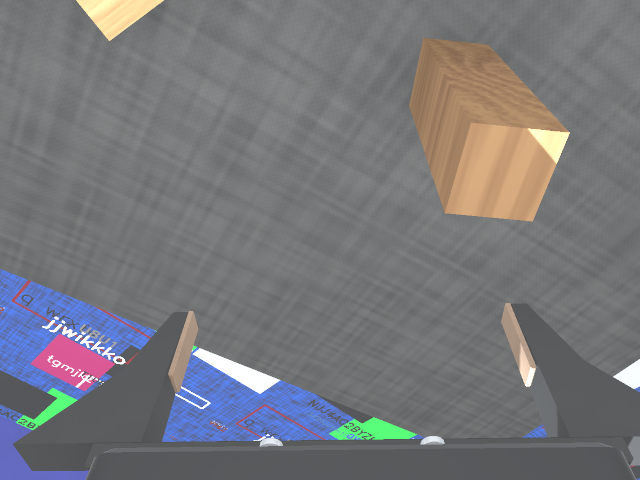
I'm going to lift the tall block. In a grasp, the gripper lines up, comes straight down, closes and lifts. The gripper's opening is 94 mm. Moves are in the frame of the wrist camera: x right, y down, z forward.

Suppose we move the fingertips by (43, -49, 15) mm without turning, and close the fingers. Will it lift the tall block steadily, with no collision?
Yes

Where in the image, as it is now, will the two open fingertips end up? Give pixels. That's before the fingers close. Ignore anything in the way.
(334, 167) and (617, 156)
